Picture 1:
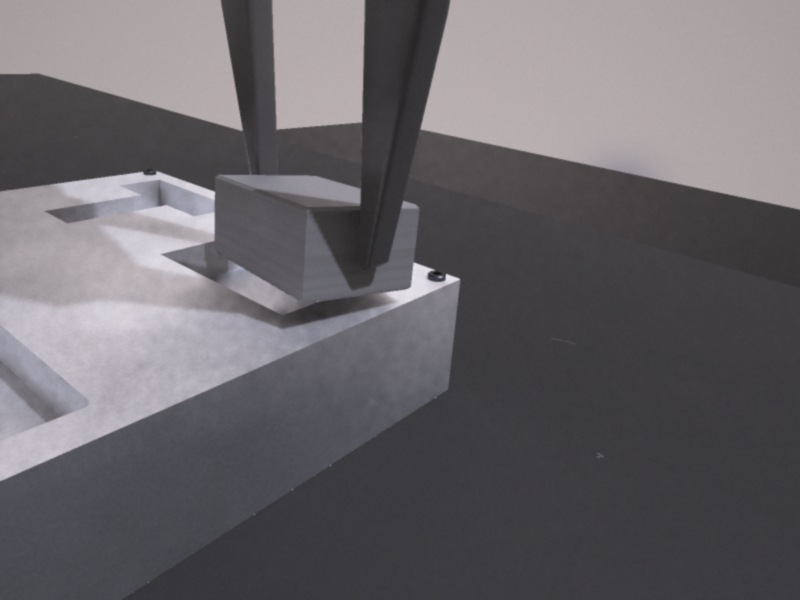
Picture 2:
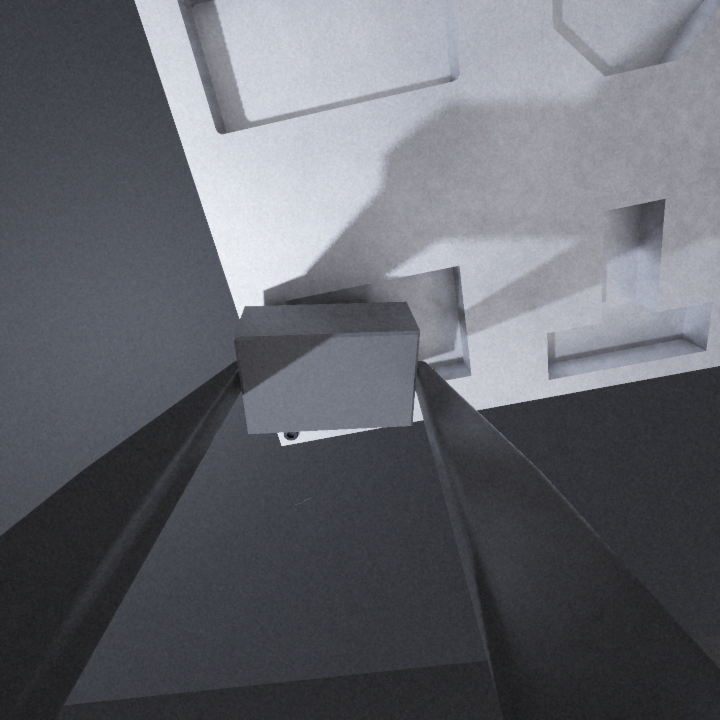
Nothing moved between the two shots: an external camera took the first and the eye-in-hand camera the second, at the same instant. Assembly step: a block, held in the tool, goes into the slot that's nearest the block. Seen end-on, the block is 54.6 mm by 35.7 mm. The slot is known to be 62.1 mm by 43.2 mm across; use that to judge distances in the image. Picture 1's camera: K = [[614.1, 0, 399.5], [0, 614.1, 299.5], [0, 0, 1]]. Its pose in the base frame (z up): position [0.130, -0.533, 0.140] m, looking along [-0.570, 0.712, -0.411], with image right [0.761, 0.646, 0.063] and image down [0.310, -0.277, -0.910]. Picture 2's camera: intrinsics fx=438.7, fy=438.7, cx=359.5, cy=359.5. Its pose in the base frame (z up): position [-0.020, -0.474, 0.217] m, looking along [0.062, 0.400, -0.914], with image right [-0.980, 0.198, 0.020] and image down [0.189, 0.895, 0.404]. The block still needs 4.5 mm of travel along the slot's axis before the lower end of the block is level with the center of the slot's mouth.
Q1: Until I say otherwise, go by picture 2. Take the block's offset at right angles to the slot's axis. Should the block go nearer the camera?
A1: Yes

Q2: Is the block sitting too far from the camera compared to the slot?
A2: Yes

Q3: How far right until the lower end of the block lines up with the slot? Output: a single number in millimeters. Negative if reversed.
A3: 19.7

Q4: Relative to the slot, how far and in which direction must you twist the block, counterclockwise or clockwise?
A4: Twist it 11° counterclockwise.

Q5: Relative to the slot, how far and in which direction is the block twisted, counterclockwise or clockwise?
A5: It's twisted 11° clockwise.

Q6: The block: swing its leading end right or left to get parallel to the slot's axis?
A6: right

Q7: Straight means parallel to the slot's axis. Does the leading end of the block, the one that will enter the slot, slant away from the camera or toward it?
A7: toward

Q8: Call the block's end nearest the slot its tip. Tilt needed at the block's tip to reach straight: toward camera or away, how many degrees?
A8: Away, 6°

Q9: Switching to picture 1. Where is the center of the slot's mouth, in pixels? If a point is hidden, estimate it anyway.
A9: (272,264)

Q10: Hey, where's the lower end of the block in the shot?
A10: (307,270)

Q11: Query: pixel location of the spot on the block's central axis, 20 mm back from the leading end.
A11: (311,204)

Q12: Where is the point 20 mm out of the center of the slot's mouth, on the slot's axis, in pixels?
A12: (270,205)

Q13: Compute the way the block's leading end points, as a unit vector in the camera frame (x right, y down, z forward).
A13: [-0.10, 0.95, 0.30]

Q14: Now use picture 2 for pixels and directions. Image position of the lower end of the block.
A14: (328,349)

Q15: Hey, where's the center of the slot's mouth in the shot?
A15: (382,339)

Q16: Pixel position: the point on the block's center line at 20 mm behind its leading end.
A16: (329,378)

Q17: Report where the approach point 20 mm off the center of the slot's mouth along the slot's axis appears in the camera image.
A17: (386,362)

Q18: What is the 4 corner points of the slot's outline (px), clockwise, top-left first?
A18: (284,301), (459,265), (471,375), (314,405)

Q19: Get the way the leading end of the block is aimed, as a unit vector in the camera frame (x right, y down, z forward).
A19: [-0.09, -0.49, 0.87]

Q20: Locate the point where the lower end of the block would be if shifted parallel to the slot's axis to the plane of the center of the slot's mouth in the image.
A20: (328,344)

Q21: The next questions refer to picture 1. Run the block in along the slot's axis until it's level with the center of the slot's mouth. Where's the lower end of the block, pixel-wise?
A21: (307,284)
